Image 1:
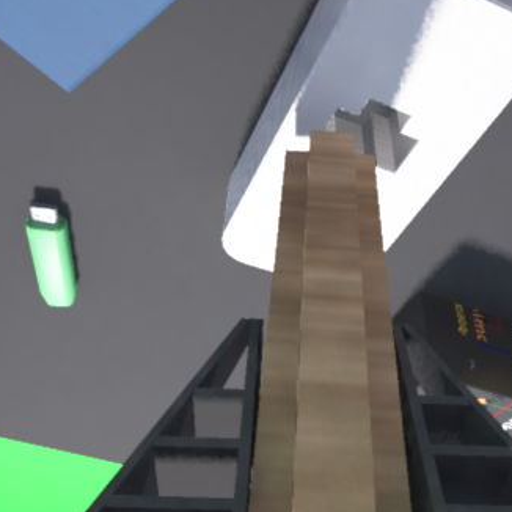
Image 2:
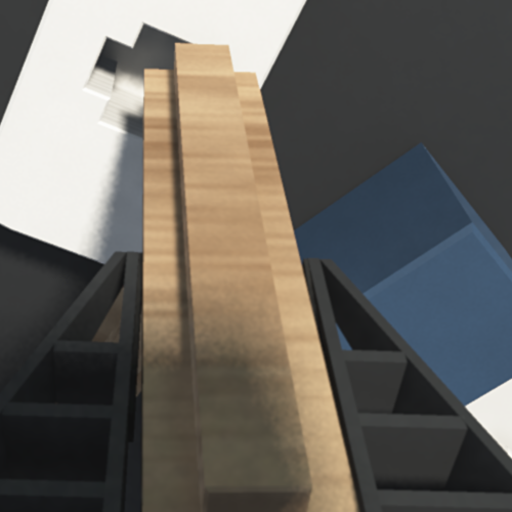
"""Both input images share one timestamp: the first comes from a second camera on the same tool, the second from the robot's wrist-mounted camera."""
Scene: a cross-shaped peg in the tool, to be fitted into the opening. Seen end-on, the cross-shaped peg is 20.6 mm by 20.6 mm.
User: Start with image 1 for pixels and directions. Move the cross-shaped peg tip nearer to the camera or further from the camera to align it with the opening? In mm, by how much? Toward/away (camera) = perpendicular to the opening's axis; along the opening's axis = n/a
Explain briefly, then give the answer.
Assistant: Image 1: tip at (328, 169), opening at (368, 142)
Image 2: tip at (198, 92), opening at (147, 85)
Let g be the gap along the axis, d the offset away from image 1's camera, and s the offset to the right in image 1
s ≈ -9.9 mm
In image 1 it looks 5.0 mm out along the axis: 0.63 g + 0.78 d + 0.04 s = 5.0
In image 2 it looks 0.5 mm out along the axis: 0.36 g - 0.91 d + 0.19 s = 0.5
Solving: g = 7.9 mm, d = 0.5 mm
So: nearer, 0.5 mm

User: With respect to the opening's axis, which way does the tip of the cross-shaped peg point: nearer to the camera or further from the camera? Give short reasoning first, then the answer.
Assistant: If it were straight, the cross-shaped peg would be seen about 41° from end-on
It's seen about 33° from end-on
Its rear end leans 41 - 33 = 8° nearer to the camera, so its tip points further from the camera
So: further

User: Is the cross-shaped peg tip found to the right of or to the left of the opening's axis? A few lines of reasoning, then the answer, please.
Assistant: Tip at (328, 169), opening at (368, 142)
Gap along the axis ≈ 8.0 mm
Pushed straight in, it lands at (327, 147)
Its miss has a component of 41.0 px to the left
Scale that way ≈ 4.14 px/mm
Offset = 41.0 / 4.14 = 9.9 mm
So: left

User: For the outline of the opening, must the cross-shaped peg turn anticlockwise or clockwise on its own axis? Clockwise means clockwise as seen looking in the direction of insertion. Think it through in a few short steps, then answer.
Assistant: Across its tip, its midline runs from (284, 166) to (371, 172)
Matched to the opening, that would run from (288, 152) to (367, 185)
So it's rolled about 21° anticlockwise
So: clockwise

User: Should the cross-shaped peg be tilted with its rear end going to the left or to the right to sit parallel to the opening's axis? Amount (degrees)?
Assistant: right, 1°
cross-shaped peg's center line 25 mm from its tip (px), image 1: (328, 236)
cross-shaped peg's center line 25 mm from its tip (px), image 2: (206, 167)
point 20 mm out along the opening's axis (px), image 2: (144, 126)
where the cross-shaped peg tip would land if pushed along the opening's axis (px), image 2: (197, 77)

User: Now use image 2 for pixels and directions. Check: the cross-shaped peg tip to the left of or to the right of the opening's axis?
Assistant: right
